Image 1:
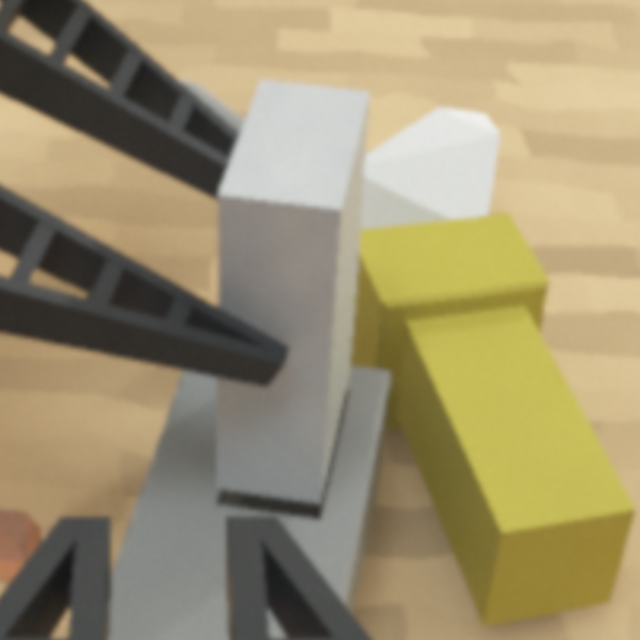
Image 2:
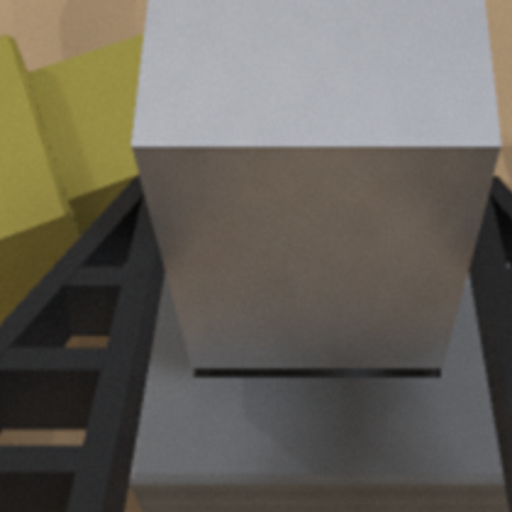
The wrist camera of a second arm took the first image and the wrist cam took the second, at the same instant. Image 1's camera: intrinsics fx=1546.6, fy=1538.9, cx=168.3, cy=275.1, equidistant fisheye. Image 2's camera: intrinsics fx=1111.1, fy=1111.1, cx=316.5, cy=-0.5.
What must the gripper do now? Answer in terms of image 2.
It's lined up and straight, so guide it straight in.
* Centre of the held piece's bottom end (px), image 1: (285, 429)
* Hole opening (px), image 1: (285, 444)
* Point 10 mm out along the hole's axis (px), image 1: (287, 406)
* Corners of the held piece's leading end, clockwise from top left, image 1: (253, 361), (349, 374), (320, 503), (216, 488)
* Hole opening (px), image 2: (317, 313)
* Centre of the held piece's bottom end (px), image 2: (317, 304)
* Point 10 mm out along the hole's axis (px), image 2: (317, 287)
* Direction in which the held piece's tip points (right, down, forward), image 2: [0.00, 0.60, 0.80]
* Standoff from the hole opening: 4.1 mm
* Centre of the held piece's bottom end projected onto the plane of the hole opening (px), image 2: (317, 314)
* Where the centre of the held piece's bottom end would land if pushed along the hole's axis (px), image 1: (285, 444)

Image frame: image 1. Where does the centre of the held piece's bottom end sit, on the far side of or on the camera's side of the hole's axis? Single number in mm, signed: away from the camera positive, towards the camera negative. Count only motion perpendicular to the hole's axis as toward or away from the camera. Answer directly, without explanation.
0.0
